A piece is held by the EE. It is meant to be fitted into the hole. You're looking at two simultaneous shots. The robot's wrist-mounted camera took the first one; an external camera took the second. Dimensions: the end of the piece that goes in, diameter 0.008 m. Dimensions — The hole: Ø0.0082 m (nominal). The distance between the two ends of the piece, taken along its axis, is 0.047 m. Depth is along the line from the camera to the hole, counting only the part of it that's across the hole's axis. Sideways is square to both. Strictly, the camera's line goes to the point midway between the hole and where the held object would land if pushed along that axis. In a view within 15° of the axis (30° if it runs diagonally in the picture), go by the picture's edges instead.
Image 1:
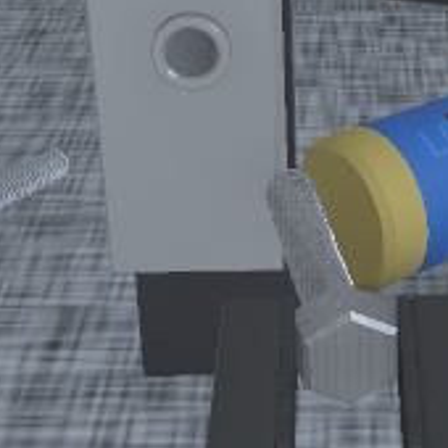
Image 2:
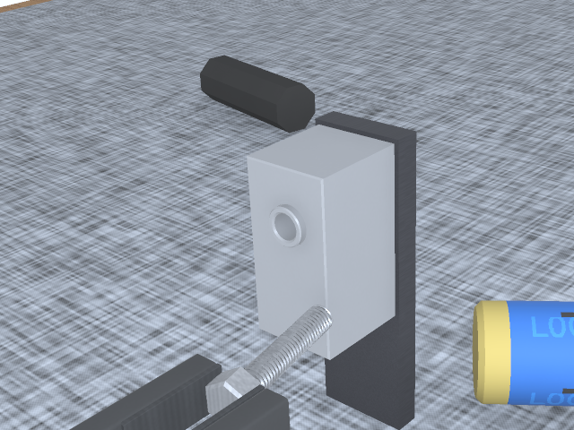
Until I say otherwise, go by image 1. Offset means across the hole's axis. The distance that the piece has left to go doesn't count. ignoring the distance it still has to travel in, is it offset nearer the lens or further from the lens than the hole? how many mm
further from the lens, 20 mm

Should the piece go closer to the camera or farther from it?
Closer

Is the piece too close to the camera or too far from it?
Too far

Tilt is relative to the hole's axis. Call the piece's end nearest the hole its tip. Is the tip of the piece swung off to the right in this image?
No.

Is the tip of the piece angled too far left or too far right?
Too far left

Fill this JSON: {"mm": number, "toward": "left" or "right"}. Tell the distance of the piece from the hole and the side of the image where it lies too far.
{"mm": 18, "toward": "right"}

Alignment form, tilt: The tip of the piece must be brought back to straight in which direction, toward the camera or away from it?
The tip must be brought back 2° toward the camera.

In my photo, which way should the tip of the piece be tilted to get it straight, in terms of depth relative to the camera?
Toward the camera
